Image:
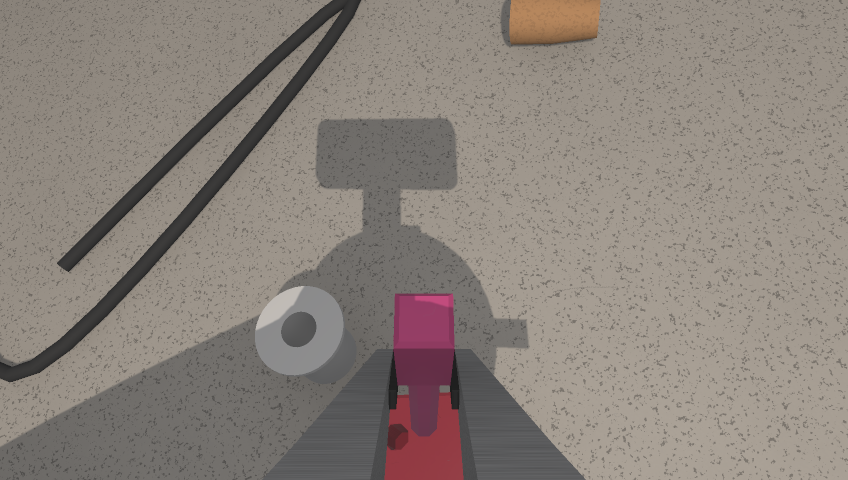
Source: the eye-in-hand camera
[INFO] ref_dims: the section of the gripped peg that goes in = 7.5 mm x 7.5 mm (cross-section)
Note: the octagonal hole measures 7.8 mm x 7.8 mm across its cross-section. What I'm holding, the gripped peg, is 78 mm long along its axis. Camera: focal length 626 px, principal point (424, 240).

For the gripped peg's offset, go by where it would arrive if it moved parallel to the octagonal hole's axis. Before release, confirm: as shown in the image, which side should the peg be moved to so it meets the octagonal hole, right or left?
Left
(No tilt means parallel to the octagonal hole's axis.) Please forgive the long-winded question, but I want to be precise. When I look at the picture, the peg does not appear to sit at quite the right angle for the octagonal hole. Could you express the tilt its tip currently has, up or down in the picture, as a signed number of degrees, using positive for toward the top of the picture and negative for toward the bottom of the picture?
-5°
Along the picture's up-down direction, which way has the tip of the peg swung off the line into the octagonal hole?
Downward
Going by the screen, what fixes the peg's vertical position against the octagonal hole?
Bring it lower
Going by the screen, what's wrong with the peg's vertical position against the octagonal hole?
It's high
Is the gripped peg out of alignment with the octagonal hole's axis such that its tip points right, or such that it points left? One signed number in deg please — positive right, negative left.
-10
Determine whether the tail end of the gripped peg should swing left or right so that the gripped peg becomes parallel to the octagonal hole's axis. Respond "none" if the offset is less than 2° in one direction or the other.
left
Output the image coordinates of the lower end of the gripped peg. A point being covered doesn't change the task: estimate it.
(423, 423)
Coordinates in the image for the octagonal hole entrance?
(395, 436)
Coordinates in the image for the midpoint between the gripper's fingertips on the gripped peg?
(423, 355)
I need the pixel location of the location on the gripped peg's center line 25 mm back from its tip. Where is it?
(423, 399)
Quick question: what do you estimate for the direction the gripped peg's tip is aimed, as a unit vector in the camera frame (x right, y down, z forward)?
[0.00, 0.51, 0.86]
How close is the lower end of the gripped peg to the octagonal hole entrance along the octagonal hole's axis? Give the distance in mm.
Hard to tell from nearly end-on: about 8 to 29 mm. A look from the side would help.
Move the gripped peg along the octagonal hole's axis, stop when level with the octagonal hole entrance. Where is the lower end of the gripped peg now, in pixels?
(431, 430)
